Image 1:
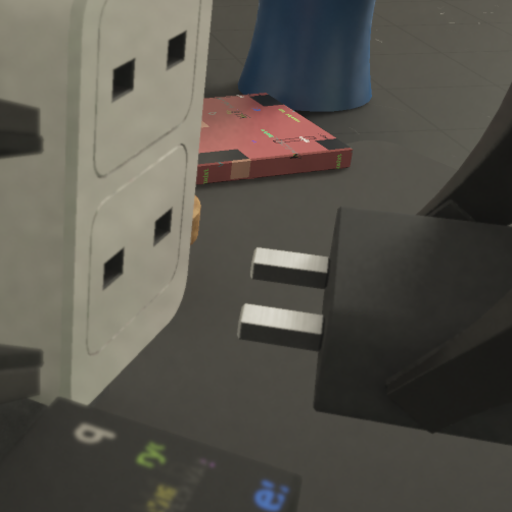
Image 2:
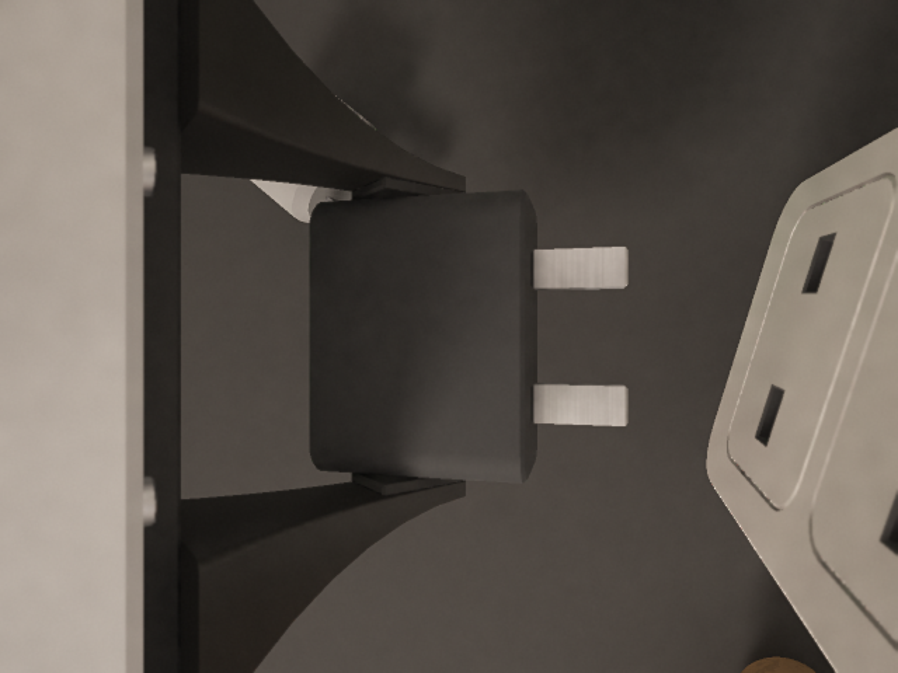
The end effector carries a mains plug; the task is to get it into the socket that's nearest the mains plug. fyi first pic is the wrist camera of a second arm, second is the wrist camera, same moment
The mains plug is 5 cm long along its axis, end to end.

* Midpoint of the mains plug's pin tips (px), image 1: [246, 290]
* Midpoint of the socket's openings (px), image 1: [139, 246]
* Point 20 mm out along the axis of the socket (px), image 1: [232, 272]
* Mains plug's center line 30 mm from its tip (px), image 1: [406, 313]
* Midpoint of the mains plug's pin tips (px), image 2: [627, 336]
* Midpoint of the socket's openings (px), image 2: [793, 340]
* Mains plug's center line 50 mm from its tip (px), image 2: [339, 336]
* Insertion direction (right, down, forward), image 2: [0.94, 0.26, -0.22]
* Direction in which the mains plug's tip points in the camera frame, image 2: [0.97, 0.00, -0.24]
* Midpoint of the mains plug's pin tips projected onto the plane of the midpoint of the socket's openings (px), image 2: [768, 373]
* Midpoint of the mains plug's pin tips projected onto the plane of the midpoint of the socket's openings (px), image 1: [149, 263]
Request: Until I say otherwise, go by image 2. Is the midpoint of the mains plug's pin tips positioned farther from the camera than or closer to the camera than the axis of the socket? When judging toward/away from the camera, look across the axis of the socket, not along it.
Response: Farther
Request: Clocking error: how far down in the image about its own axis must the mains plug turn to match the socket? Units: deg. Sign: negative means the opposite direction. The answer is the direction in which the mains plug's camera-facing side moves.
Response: +3
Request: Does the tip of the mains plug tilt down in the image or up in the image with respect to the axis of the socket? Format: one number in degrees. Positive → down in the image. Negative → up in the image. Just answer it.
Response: -15
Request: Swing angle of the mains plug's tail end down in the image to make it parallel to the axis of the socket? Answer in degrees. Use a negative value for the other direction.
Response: -15
